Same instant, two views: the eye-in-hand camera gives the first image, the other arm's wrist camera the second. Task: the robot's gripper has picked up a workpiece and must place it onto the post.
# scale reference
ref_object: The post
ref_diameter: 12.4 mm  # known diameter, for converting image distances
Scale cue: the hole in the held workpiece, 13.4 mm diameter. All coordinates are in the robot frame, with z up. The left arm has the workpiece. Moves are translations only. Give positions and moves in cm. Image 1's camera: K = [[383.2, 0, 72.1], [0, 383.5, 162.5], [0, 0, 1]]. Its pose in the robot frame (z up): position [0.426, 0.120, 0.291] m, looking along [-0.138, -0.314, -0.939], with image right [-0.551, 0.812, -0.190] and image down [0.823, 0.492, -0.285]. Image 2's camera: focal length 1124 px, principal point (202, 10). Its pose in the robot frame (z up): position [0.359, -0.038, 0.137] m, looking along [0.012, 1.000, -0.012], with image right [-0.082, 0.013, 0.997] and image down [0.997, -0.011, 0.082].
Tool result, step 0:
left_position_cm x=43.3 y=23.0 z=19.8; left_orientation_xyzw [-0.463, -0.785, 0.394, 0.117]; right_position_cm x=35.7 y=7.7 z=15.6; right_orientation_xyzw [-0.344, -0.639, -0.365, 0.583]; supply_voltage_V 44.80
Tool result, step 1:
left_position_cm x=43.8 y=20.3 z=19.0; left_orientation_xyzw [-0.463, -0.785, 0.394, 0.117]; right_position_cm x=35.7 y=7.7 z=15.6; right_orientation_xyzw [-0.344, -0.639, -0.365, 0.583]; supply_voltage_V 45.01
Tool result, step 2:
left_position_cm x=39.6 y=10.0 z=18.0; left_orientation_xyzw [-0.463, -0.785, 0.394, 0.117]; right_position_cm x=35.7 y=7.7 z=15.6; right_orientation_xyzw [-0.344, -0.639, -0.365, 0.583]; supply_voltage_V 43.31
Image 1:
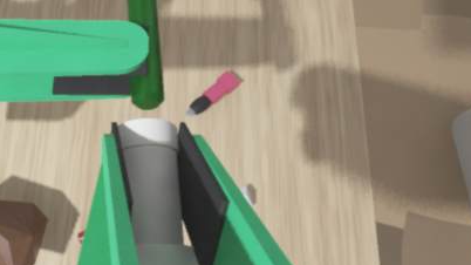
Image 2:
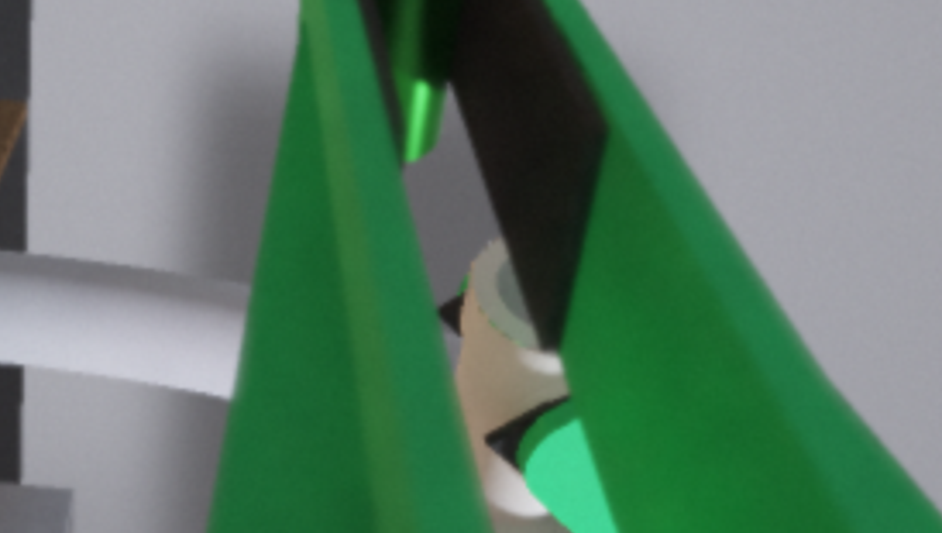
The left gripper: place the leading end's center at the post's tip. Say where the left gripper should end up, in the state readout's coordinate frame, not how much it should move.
x=37.8 y=9.1 z=15.7
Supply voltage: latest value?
43.31 V
